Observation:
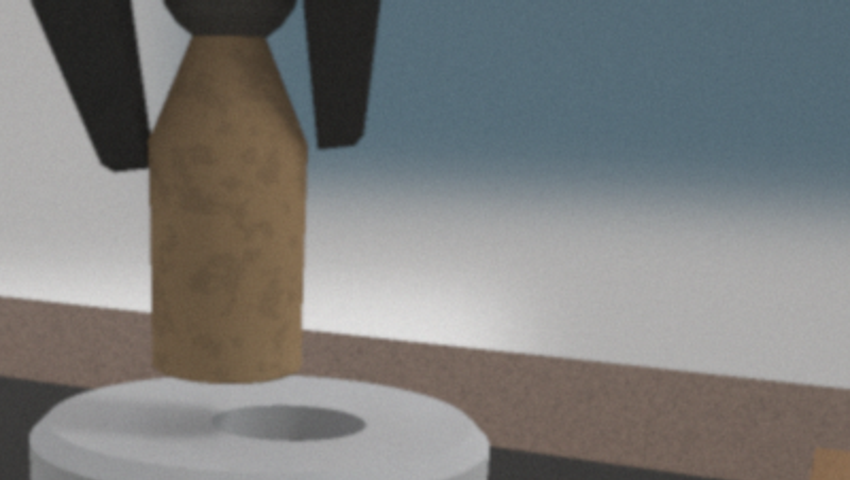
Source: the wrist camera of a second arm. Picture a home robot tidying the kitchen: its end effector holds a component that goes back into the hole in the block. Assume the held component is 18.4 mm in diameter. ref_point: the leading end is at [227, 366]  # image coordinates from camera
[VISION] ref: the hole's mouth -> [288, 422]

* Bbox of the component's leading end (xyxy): [156, 350, 297, 384]
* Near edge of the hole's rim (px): [290, 441]
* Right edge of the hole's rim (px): [365, 423]
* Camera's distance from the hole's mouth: 14.7 cm
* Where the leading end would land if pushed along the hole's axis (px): [226, 425]
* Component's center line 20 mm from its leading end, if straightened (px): [228, 199]

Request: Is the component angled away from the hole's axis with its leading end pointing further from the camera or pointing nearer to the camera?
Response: Further

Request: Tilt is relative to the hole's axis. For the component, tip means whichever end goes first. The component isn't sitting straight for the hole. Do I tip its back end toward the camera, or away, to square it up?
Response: Away

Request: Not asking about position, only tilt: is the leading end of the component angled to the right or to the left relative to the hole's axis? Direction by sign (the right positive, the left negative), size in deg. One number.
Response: 0

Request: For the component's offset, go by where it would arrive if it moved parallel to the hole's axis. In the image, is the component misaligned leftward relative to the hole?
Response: Yes
